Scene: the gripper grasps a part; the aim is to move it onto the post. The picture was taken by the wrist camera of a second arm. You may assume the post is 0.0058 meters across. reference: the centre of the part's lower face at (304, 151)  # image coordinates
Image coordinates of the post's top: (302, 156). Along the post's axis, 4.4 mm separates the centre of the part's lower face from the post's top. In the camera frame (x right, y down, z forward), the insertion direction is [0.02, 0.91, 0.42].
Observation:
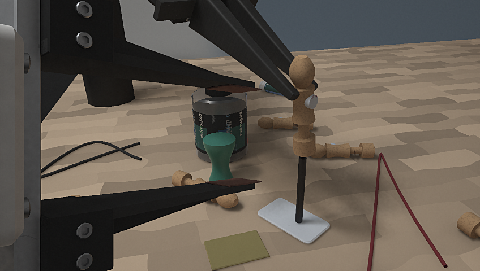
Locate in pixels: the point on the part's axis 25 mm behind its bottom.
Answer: (303, 121)

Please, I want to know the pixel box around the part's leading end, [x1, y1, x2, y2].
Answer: [293, 145, 315, 157]

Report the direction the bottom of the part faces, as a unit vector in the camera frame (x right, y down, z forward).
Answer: [0.12, 0.86, 0.49]

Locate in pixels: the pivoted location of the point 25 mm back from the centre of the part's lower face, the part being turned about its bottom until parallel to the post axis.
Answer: (306, 119)

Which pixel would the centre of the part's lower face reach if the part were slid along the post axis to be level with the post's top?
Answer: (304, 156)

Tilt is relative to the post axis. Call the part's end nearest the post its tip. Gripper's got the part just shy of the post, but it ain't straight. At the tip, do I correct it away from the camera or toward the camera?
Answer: Toward

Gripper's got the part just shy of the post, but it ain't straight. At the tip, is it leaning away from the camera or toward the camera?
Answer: Away

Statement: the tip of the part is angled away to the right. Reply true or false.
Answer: true

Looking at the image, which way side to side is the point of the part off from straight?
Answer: Right
